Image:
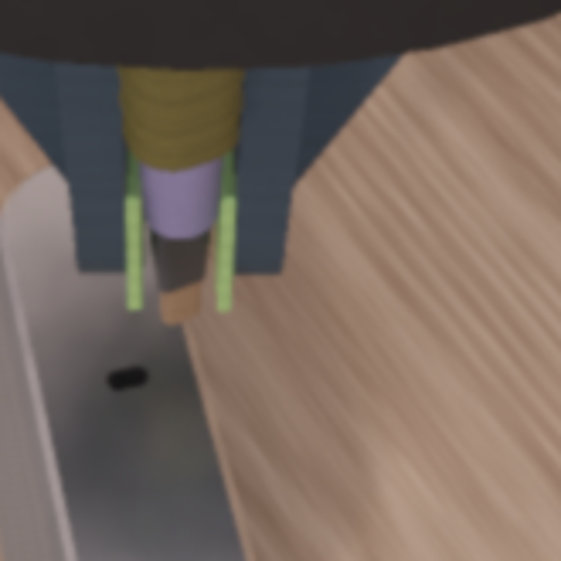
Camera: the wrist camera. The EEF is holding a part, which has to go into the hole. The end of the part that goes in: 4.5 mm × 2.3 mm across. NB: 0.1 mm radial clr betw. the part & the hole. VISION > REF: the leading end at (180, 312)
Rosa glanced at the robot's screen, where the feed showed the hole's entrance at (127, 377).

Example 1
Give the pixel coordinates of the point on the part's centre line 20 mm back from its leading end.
(180, 212)

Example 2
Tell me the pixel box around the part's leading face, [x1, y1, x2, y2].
[161, 300, 200, 325]

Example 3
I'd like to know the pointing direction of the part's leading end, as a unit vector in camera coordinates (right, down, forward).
[-0.02, 0.44, 0.90]

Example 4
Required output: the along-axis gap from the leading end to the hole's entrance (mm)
11.7

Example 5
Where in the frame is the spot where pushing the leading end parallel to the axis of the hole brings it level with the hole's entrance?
(180, 360)

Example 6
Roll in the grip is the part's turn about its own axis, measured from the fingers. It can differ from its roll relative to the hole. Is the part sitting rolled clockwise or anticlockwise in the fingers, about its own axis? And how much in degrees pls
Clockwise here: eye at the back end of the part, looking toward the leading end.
24.4° anticlockwise

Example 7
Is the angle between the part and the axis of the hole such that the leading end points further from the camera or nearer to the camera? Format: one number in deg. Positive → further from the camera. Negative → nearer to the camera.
0.1

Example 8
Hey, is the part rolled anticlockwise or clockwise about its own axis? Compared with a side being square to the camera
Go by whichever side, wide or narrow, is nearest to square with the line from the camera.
anticlockwise

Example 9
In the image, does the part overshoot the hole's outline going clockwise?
No.

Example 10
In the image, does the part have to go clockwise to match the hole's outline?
Yes.

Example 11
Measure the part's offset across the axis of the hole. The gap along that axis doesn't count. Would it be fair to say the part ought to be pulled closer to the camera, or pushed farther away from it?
pulled

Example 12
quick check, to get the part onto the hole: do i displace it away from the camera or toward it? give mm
toward the camera, 1.9 mm
